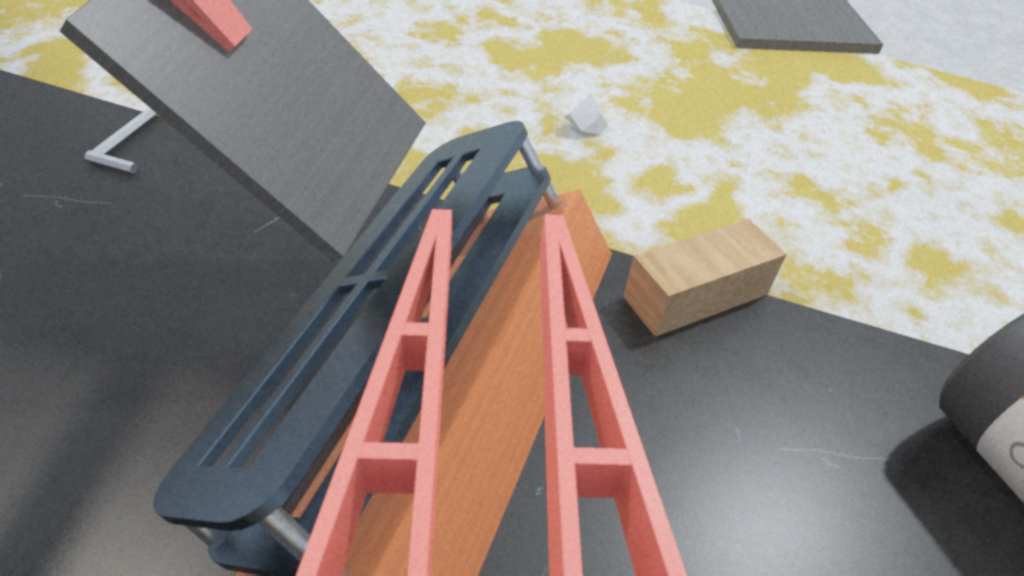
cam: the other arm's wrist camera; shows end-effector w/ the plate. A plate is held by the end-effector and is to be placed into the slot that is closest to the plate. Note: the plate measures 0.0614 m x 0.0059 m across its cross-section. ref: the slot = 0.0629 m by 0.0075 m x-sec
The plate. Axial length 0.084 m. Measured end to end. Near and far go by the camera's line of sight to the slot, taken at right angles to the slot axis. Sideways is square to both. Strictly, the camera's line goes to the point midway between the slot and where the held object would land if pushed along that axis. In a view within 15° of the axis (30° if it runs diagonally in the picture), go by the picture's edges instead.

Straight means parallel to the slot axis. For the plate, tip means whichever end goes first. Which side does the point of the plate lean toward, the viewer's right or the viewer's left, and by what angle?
The viewer's right, 13°

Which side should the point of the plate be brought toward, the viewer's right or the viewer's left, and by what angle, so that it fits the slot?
The viewer's left, 13°

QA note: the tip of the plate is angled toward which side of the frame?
Right

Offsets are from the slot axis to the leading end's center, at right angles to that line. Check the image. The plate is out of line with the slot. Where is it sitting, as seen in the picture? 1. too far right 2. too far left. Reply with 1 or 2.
2

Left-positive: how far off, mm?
1 mm

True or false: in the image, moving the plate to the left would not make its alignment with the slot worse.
False

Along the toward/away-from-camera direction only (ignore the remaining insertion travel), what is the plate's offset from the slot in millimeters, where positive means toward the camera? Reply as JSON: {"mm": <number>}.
{"mm": 3}
